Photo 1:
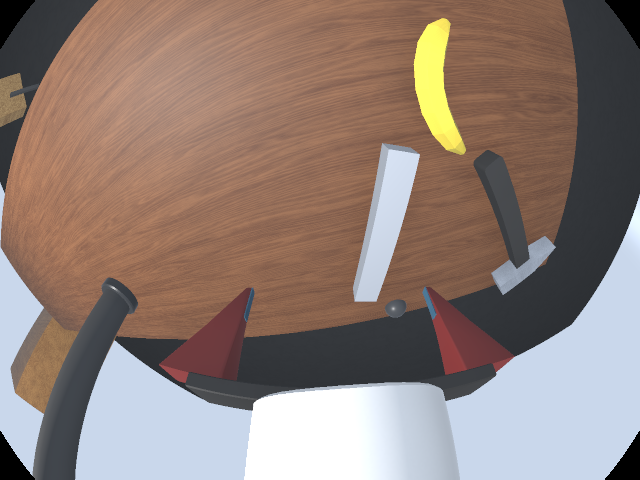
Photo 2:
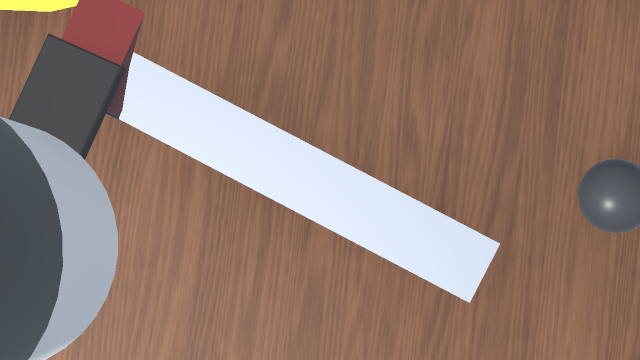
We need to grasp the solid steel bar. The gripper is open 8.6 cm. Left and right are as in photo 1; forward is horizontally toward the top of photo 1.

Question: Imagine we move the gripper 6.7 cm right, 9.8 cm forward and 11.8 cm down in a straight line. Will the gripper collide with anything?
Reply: No
